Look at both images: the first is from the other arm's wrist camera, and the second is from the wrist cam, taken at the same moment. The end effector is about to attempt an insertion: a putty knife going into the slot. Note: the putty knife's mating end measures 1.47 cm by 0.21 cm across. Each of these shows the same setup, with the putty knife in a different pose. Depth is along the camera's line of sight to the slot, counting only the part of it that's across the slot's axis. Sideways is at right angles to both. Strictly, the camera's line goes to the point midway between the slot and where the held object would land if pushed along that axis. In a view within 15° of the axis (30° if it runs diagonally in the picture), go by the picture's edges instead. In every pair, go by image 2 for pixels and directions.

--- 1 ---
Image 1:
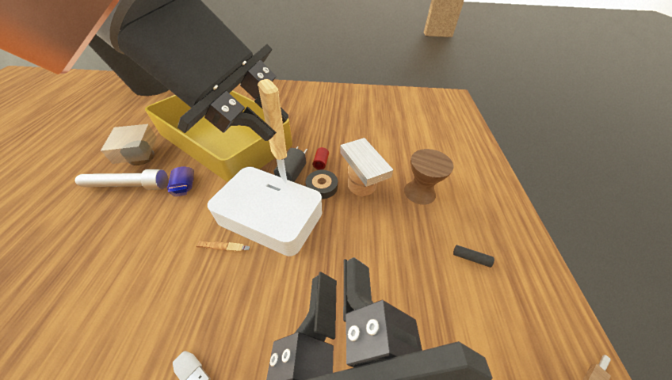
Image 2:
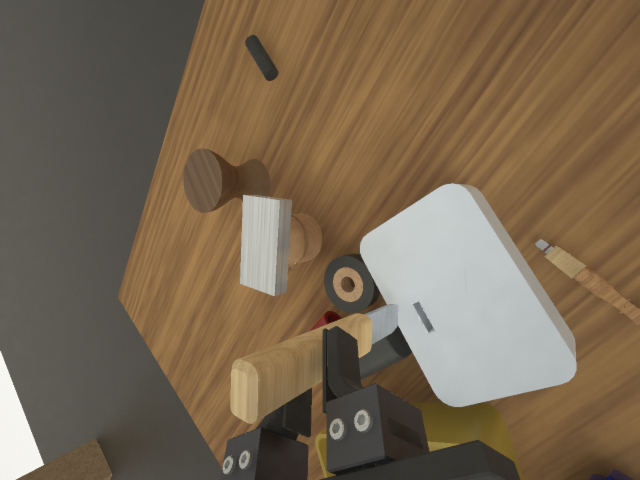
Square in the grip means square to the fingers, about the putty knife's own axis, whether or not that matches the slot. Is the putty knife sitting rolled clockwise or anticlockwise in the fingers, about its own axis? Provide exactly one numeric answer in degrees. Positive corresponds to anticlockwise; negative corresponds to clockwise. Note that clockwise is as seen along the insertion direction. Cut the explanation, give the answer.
-33
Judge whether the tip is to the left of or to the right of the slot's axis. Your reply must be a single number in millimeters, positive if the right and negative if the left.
-12.4
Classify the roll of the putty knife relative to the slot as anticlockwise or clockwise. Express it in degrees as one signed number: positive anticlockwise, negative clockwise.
-32
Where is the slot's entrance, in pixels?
(422, 317)
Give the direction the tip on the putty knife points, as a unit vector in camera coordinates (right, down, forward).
[0.58, -0.02, 0.81]

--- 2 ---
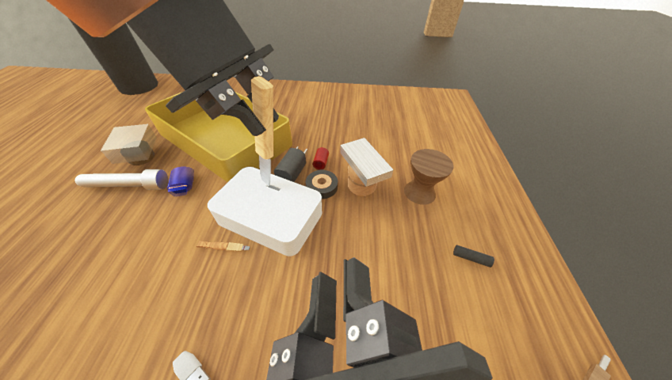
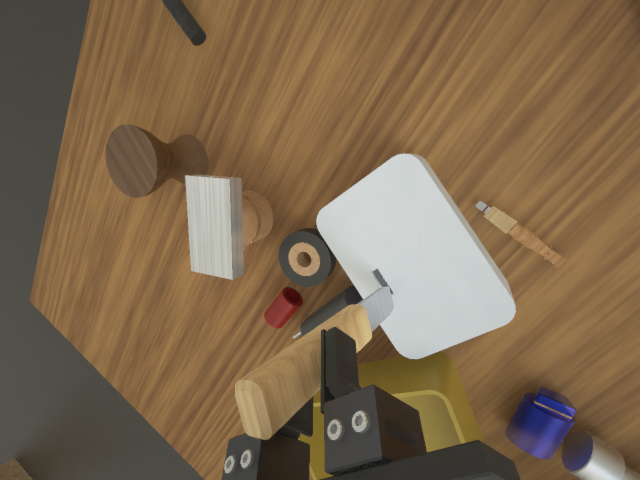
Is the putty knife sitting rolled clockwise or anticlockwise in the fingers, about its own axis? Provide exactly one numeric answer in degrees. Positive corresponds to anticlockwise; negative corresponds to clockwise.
-18
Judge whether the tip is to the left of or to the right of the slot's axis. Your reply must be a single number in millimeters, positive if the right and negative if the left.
7.5
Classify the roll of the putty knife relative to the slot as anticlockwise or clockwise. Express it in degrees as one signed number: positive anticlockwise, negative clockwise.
-18
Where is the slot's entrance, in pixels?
(382, 282)
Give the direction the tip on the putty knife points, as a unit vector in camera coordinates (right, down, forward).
[0.53, -0.15, 0.83]

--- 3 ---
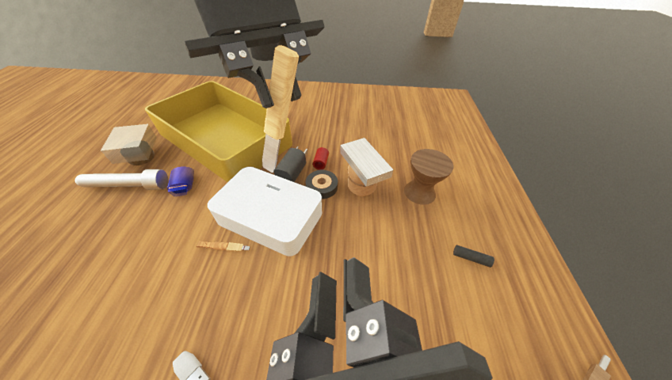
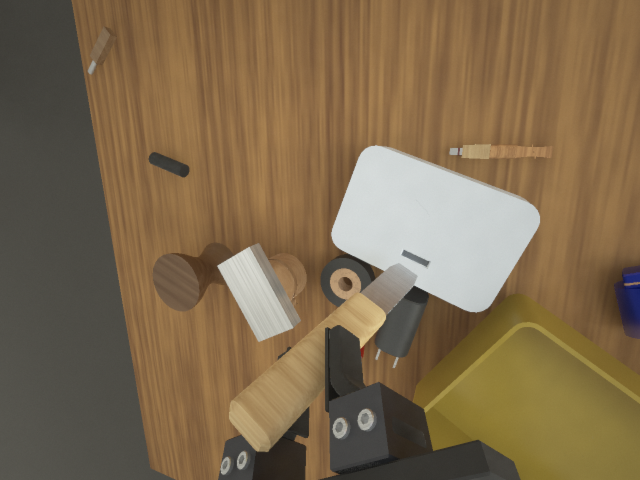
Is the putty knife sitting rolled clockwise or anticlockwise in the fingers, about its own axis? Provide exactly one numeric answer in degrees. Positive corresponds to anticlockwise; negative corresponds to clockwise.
28
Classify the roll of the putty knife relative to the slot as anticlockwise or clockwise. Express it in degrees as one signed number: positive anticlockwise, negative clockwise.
-5
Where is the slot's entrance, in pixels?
(414, 258)
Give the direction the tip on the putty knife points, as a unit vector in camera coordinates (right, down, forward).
[0.61, -0.36, 0.70]

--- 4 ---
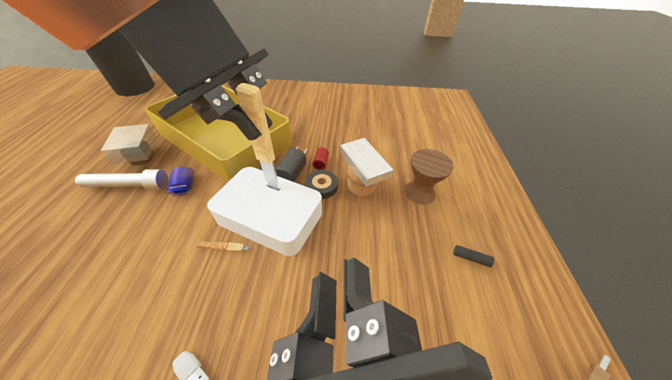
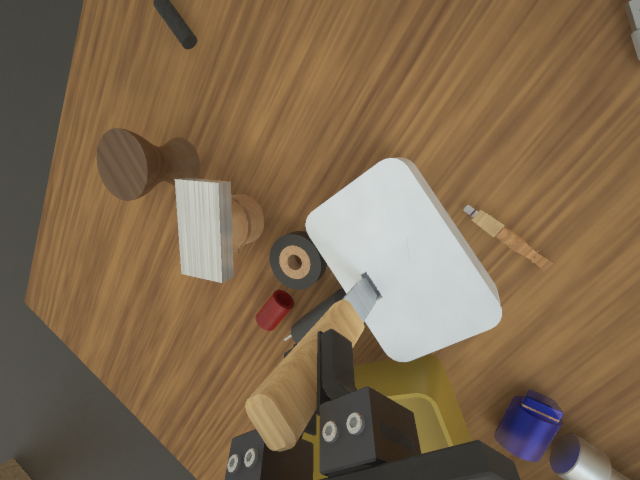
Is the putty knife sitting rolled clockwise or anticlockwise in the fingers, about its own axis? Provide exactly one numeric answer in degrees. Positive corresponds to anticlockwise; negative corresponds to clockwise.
0
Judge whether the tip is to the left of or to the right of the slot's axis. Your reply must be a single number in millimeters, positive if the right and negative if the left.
0.0
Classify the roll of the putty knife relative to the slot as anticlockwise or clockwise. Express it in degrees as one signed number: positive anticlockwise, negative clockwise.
0
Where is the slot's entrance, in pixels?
(371, 286)
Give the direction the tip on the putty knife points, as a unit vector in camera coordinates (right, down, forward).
[0.39, -0.22, 0.89]
